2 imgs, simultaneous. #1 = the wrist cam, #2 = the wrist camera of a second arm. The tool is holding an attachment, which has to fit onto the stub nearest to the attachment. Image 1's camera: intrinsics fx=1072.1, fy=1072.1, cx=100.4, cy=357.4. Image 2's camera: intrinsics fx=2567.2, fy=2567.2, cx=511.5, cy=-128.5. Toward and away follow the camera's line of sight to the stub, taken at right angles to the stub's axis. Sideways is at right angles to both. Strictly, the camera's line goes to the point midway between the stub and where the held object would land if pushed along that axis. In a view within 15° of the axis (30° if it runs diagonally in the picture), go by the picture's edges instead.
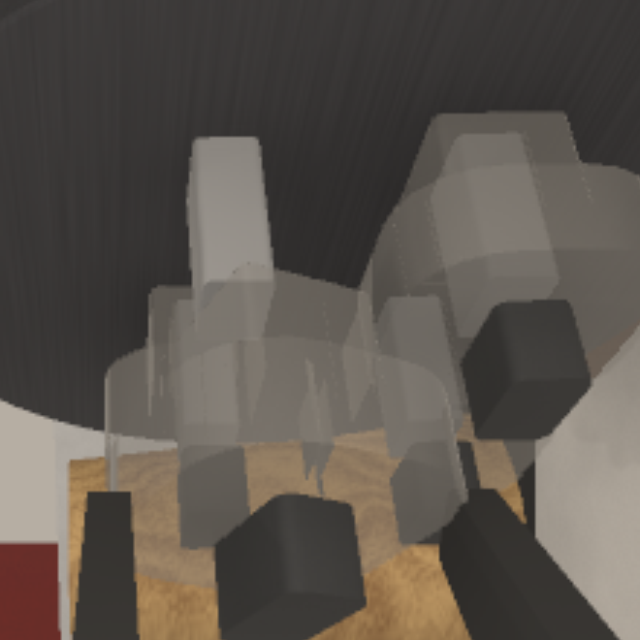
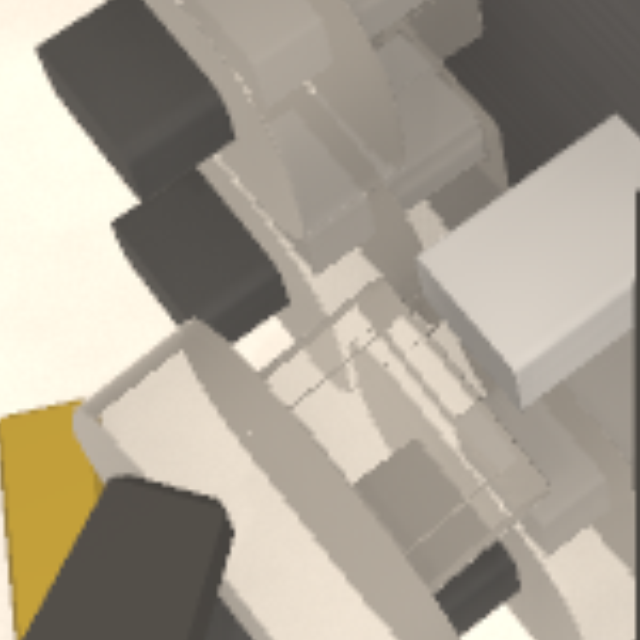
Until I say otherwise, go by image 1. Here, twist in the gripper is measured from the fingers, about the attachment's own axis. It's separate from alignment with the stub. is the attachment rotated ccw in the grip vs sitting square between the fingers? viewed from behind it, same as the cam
no
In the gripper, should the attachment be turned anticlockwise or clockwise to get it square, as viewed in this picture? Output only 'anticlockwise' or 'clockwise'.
anticlockwise
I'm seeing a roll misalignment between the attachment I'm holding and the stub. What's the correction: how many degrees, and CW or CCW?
22.3° CCW
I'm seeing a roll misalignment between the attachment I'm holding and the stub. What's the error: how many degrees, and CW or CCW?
22.3° CW
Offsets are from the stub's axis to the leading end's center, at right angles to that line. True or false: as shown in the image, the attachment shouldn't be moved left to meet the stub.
False
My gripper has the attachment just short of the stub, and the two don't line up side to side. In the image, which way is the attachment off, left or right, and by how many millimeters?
Right, 3.8 mm
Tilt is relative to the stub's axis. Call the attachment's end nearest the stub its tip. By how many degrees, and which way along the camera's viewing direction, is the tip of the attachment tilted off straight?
3.9° away from the camera
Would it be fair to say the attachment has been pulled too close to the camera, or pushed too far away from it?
pulled
